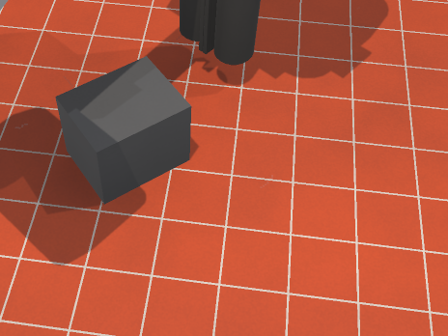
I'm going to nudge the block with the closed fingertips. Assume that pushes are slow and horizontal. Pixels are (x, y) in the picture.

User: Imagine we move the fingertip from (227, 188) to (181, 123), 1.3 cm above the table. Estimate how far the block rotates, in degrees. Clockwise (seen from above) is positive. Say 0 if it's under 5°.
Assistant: -46
